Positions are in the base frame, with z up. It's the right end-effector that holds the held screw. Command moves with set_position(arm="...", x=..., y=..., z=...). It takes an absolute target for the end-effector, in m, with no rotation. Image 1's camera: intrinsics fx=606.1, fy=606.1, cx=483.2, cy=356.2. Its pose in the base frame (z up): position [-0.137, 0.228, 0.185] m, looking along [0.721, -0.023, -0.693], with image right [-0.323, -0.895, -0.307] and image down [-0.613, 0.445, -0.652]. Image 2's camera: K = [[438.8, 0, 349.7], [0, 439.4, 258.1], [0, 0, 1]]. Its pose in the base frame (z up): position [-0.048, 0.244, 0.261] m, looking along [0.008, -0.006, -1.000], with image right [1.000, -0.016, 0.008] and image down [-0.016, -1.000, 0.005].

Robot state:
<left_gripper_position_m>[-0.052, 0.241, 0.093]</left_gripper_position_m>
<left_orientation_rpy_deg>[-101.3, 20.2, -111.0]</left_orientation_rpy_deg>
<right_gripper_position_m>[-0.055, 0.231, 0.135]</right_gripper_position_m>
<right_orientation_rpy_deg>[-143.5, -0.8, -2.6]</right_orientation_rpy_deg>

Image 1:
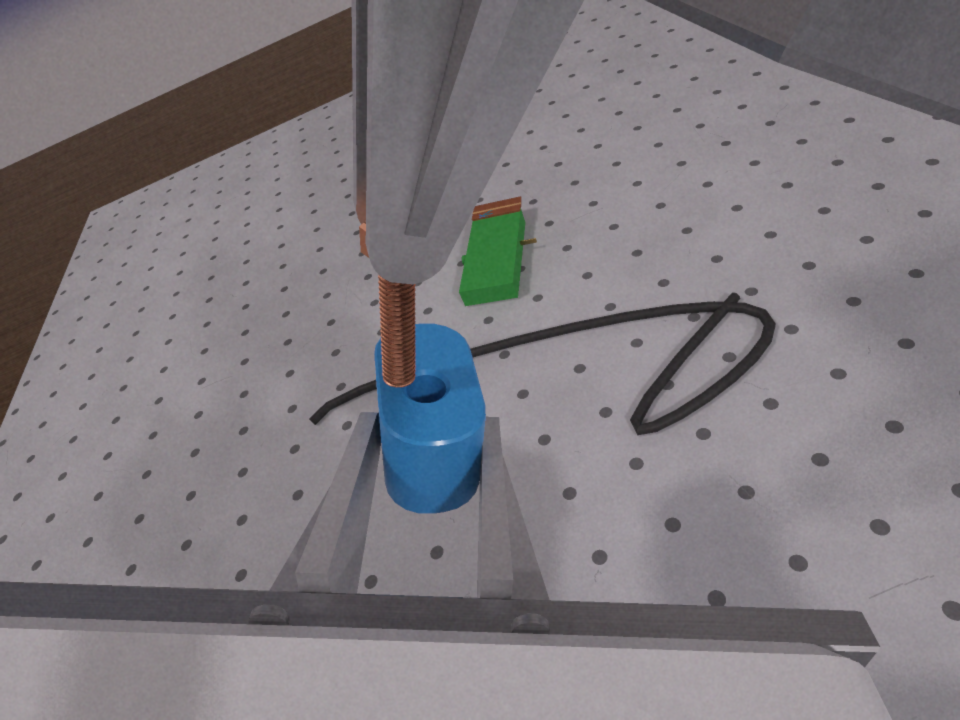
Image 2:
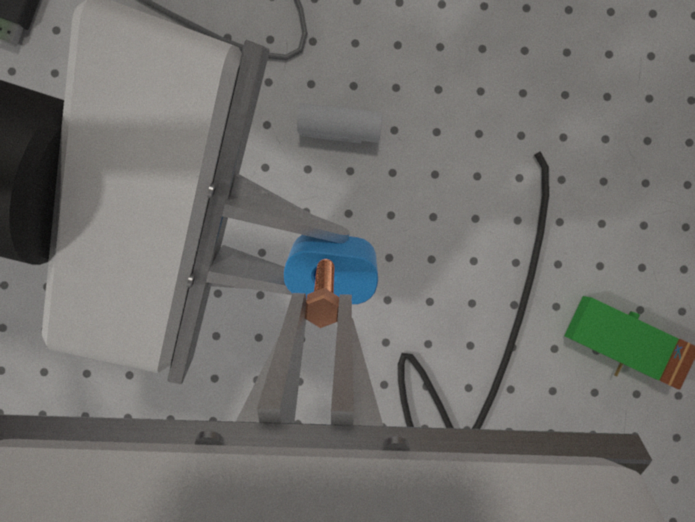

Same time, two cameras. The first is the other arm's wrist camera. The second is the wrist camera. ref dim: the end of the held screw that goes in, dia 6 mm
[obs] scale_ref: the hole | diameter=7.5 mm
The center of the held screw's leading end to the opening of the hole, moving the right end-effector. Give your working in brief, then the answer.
Now at [-0.055, 0.231, 0.135]
Move by [-0.001, -0.004, -0.004]
x: -0.055 - 0.001 = -0.056
y: 0.231 - 0.004 = 0.227
z: 0.135 - 0.004 = 0.131
Answer: set_position(arm="right", x=-0.056, y=0.227, z=0.131)
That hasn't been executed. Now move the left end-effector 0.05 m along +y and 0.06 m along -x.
set_position(arm="left", x=-0.112, y=0.291, z=0.093)
